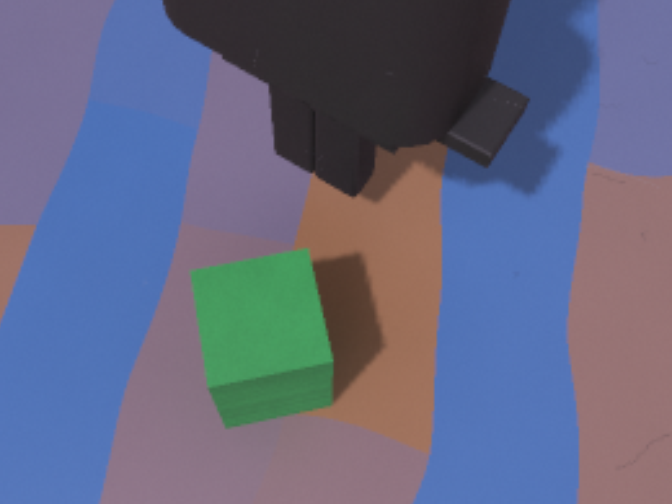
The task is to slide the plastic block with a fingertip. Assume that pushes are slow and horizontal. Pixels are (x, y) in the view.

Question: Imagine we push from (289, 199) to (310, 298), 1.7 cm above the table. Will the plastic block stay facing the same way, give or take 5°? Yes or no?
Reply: No
